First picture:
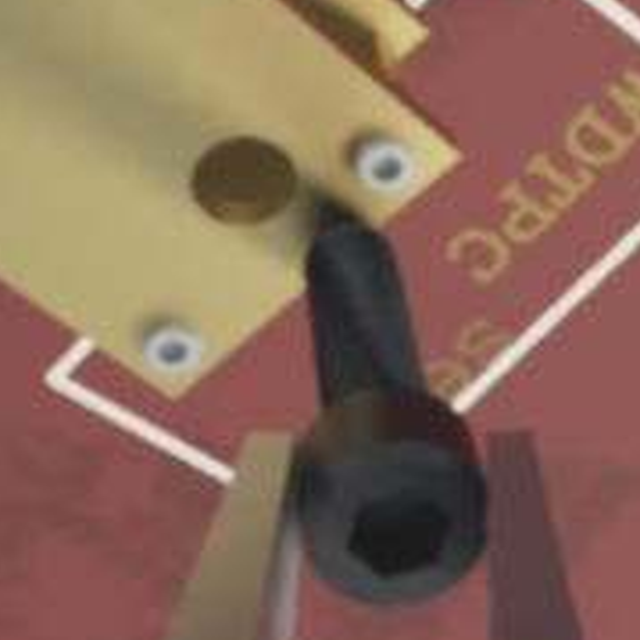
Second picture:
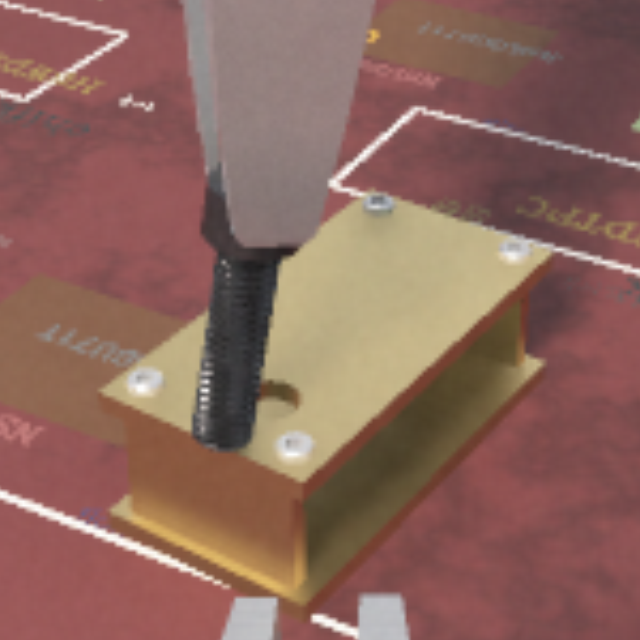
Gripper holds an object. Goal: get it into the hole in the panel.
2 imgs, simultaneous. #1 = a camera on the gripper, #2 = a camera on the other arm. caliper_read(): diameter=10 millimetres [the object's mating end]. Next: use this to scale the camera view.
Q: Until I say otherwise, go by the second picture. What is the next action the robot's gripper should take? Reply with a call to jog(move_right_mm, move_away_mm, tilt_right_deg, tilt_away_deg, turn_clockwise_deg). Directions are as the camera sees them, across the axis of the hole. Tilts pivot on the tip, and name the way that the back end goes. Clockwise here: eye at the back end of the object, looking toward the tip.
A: jog(7.8, 11.6, -9, -2, 0)
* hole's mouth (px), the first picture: [244, 181]
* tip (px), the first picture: [350, 264]
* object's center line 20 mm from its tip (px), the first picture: [368, 364]
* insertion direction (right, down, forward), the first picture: [-0.16, -0.47, 0.87]
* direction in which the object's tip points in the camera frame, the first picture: [-0.15, -0.33, 0.93]
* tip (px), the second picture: [221, 434]
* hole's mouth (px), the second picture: [268, 400]
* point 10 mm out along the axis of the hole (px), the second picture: [267, 350]
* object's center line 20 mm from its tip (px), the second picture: [237, 328]
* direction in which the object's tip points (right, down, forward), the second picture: [-0.17, 0.87, 0.45]
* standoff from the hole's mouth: 2.3 mm
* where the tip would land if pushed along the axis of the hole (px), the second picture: [222, 446]
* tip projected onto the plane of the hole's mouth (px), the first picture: [347, 250]
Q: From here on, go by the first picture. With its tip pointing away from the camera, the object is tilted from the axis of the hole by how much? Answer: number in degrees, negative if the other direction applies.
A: 9
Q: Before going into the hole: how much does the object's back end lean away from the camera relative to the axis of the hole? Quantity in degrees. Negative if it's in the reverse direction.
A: -9
